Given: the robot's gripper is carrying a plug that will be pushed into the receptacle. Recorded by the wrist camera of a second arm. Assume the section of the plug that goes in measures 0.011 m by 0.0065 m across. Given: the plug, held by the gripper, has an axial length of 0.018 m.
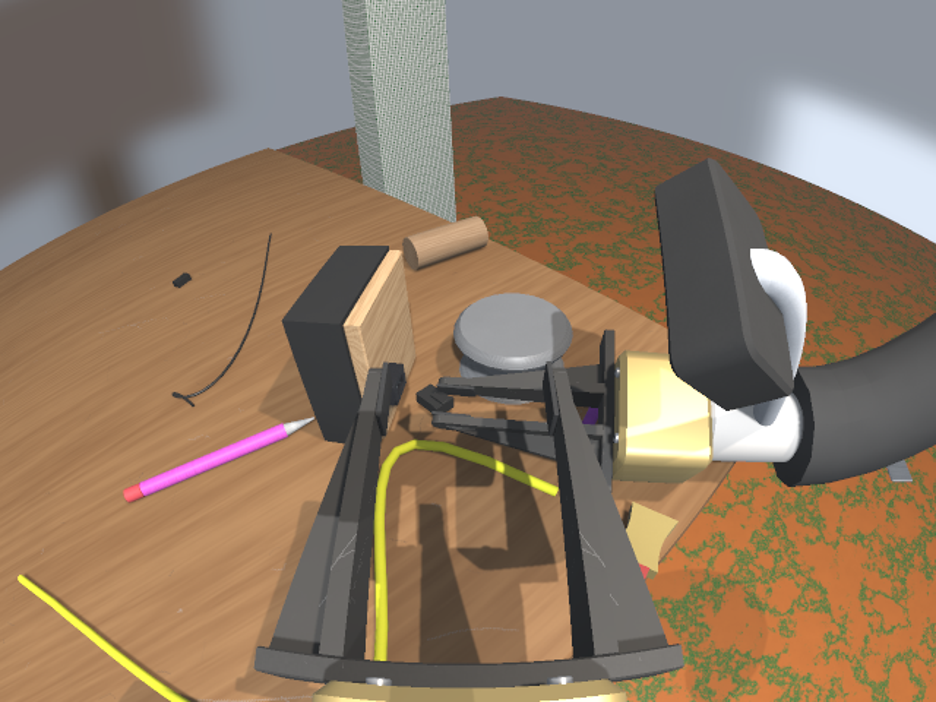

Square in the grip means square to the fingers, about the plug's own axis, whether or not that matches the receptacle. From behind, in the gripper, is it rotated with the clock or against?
with
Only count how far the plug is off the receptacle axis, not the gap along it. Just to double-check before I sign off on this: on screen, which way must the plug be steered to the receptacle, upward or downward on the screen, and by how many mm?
Upward, 3.0 mm
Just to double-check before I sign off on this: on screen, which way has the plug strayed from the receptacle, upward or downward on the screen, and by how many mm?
Downward, 3.0 mm
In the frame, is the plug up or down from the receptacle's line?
It's down from the line in the frame.
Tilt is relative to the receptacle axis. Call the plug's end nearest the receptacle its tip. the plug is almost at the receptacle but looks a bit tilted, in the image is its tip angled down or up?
its tip is angled up.
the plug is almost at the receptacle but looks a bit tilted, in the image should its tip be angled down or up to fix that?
its tip should be angled down.
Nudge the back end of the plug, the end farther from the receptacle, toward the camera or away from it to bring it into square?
Away from it
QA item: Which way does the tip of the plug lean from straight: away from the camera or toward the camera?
The tip leans 26° away from the camera.
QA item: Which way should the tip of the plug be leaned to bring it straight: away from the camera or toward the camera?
The tip should be leaned 26° toward the camera.
